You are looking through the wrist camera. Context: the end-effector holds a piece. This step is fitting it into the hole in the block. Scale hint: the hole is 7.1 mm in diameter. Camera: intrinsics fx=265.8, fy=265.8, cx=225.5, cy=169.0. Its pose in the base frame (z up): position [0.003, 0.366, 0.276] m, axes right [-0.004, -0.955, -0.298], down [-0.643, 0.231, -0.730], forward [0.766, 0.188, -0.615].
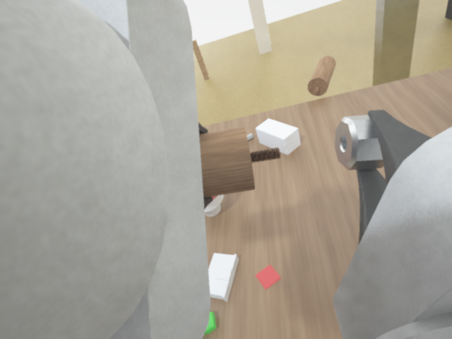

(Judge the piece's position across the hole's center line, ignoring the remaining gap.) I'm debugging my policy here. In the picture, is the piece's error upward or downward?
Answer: Downward
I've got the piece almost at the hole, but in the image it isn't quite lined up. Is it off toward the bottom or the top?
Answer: bottom
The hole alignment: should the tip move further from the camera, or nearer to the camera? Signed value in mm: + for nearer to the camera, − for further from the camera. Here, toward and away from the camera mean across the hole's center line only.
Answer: 3.8
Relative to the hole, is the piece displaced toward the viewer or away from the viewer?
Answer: Away from the viewer
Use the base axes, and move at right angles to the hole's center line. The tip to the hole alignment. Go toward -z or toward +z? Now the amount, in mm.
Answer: +z, 4.2 mm
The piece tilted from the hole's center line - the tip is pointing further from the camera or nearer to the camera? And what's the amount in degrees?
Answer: Further, 1 degree
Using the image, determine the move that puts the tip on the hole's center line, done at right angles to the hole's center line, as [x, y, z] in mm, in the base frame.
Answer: [-1.6, -0.9, 4.2]
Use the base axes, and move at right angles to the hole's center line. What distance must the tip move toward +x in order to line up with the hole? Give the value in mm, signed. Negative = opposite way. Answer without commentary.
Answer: -1.6
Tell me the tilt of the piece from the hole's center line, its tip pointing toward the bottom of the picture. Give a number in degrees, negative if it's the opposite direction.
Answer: -6
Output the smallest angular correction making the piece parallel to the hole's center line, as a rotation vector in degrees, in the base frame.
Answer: [4, 1, -4]
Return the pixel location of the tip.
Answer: (279, 152)
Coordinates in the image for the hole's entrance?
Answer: (343, 143)
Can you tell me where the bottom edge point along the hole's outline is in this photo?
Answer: (343, 150)
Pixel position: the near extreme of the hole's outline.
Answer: (346, 143)
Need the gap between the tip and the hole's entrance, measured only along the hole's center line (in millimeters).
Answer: 29.5 mm
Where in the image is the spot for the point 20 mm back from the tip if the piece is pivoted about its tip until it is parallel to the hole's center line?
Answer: (238, 155)
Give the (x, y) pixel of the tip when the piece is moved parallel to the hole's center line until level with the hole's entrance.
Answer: (340, 148)
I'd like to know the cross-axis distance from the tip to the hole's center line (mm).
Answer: 4.6 mm
